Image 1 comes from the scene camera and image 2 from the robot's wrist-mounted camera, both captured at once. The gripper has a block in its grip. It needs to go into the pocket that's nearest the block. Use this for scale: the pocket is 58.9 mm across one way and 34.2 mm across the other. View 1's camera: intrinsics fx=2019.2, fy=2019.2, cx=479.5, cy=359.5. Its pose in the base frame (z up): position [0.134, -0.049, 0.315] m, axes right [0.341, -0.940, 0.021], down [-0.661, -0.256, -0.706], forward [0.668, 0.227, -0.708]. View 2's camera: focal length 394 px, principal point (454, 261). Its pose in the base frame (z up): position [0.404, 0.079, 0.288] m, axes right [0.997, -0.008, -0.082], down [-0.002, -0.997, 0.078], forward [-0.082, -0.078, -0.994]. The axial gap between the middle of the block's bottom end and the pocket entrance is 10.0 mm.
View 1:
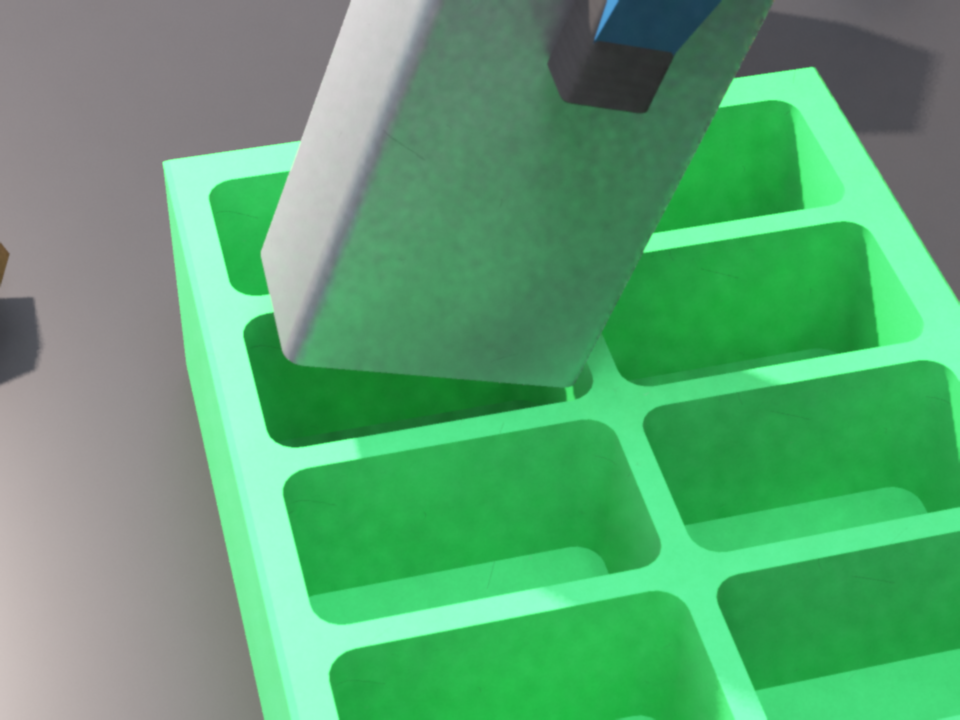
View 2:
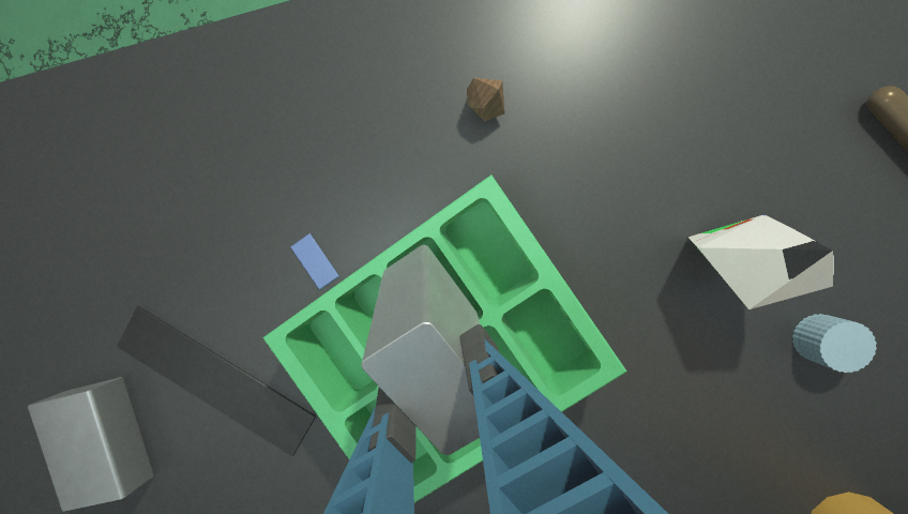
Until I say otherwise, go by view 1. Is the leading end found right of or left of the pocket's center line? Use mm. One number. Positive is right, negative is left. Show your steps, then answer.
Leading end at (418, 317), pocket at (416, 356)
Gap along the axis ≈ 10.0 mm
Pushed straight in, it lands at (418, 357)
Its miss has a component of 2.3 px right
Scale that way ≈ 5.57 px/mm
Offset = 2.3 / 5.57 = 0.4 mm
=> 0.4

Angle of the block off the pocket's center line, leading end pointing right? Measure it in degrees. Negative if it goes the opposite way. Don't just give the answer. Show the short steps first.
Leading end at (418, 317)
50 mm back along its center line: (516, 95)
If it were straight, that would be at (418, 90)
The difference has a component of 98.3 px right
At about 6.27 px/mm, that's 98.3 / 6.27 = 15.7 mm
Its rear end leans asin(15.7 / 50) = 18° that way, so its leading end points left
=> -18

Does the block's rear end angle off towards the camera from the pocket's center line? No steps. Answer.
No

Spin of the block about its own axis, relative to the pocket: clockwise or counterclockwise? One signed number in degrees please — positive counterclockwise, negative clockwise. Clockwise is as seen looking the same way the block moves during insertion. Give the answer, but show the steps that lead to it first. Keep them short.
Across its leading end, its midline runs from (270, 303) to (558, 331)
Matched to the pocket, that would run from (271, 306) to (557, 328)
So it's rolled about 1° clockwise
=> -1

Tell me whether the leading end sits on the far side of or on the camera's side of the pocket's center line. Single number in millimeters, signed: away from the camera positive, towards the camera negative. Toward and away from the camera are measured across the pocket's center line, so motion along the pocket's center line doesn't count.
-0.5

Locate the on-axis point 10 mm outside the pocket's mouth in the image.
(416, 315)

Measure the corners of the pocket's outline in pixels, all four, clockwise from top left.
(238, 317), (547, 267), (600, 395), (271, 452)

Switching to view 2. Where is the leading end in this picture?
(431, 294)

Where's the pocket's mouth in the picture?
(434, 290)

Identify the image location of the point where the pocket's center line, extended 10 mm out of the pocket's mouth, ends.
(431, 293)

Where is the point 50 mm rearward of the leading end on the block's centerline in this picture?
(434, 341)

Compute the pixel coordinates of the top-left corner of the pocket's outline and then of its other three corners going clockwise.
(382, 266), (429, 233), (486, 315), (439, 347)

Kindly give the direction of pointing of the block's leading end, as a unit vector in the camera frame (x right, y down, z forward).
[-0.08, -0.35, 0.93]

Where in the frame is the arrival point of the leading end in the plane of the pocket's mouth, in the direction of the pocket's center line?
(433, 291)

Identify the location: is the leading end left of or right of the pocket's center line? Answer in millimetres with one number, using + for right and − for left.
-0.3
